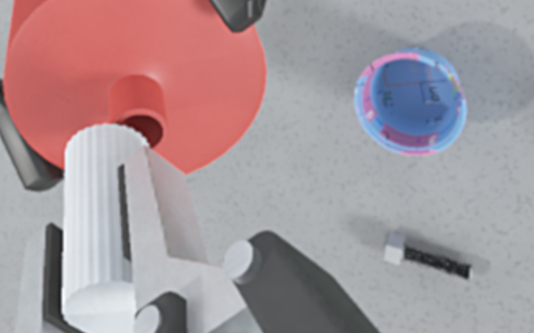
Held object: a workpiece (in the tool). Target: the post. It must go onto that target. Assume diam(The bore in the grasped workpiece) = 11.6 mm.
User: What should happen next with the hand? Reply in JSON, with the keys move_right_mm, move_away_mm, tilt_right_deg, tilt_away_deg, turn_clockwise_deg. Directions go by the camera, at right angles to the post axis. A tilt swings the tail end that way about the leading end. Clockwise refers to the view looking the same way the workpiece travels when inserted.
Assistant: {"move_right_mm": 6.1, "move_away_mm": -2.8, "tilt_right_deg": 1, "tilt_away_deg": -7, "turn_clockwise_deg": 0}
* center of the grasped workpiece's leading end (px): [107, 153]
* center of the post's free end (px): [139, 133]
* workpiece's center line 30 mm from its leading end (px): [113, 310]
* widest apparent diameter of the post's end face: 58 px
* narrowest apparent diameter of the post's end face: 46 px
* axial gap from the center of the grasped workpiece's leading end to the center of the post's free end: 1.6 mm
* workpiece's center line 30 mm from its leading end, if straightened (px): [114, 293]
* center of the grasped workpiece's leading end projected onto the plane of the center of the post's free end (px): [107, 147]
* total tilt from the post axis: 8°
